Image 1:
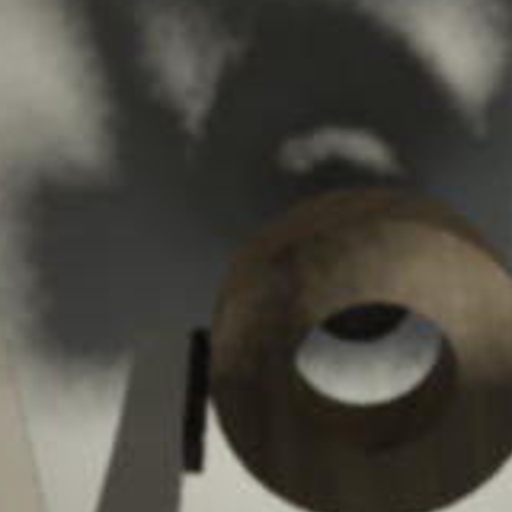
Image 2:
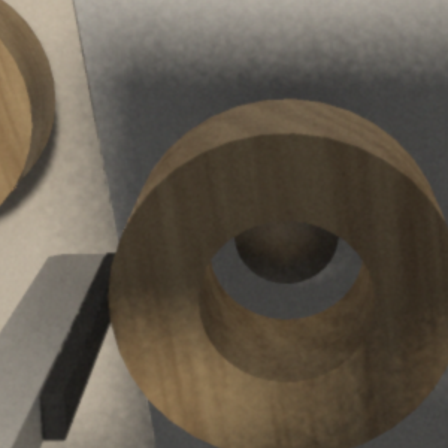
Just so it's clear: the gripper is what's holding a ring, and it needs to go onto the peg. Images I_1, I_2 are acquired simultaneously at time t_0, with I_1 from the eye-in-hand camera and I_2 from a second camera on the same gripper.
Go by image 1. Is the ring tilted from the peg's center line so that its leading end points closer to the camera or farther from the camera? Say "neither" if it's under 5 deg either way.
neither
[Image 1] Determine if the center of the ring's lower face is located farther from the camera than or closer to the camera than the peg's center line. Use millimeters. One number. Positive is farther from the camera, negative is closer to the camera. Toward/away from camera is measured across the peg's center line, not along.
1.9
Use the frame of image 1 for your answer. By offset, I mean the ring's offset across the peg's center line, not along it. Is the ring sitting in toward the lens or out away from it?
out
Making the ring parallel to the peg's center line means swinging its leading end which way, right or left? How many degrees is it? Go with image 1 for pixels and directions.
0 deg
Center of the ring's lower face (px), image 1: (365, 333)
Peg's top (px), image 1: (359, 293)
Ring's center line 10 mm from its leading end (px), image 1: (373, 368)
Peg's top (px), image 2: (286, 235)
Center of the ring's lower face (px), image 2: (286, 249)
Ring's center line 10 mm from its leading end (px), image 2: (286, 291)
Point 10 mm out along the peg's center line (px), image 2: (286, 272)
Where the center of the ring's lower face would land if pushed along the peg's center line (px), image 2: (286, 221)
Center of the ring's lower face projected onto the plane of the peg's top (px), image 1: (359, 308)
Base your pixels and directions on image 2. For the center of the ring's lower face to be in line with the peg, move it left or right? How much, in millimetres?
0.0 mm
